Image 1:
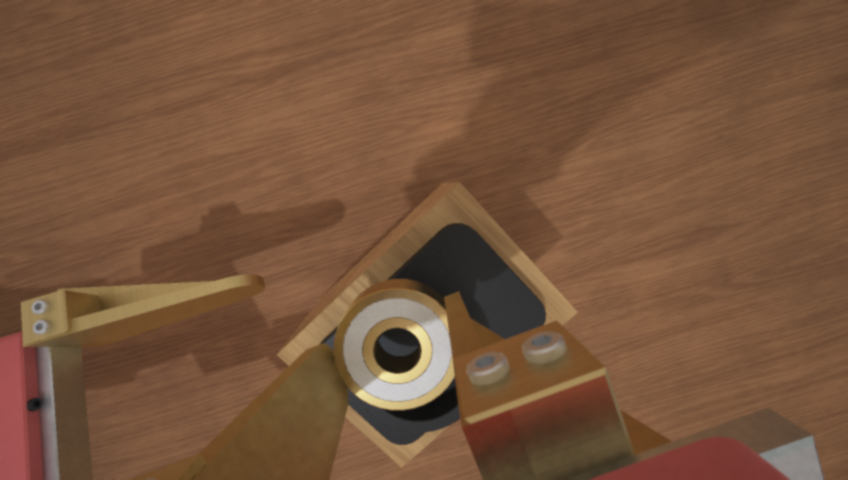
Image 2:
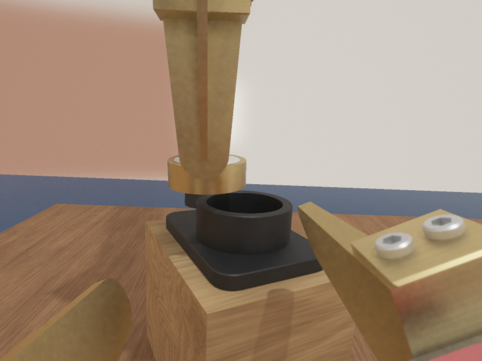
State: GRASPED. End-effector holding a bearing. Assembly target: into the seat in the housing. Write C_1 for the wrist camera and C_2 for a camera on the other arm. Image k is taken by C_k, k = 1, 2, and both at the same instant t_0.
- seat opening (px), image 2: x=244, y=201
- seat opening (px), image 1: x=419, y=372
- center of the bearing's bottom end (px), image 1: x=399, y=335
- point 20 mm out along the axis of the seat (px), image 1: x=421, y=400
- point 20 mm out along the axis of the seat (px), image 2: x=246, y=166
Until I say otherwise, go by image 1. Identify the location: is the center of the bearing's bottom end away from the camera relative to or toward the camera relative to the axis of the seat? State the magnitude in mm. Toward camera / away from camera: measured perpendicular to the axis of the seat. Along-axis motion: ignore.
toward, 20 mm
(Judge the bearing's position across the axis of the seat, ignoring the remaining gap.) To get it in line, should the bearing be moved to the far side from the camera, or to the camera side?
To the far side from the camera, 20 mm.
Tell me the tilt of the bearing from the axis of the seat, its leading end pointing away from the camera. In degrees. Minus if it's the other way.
1
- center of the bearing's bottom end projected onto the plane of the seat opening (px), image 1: x=400, y=325
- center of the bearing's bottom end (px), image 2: x=207, y=184
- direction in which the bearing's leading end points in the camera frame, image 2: [-0.02, 0.97, 0.23]
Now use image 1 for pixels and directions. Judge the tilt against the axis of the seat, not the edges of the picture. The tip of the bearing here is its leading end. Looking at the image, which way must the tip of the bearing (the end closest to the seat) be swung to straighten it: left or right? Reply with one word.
left
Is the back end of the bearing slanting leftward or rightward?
It slants leftward.
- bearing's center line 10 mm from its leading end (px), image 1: x=398, y=346
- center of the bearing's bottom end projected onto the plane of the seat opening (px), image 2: x=207, y=200
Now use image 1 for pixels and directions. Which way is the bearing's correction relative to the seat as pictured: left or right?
Right
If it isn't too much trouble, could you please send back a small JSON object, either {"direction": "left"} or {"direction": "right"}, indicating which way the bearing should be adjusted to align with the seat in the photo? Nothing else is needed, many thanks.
{"direction": "right"}
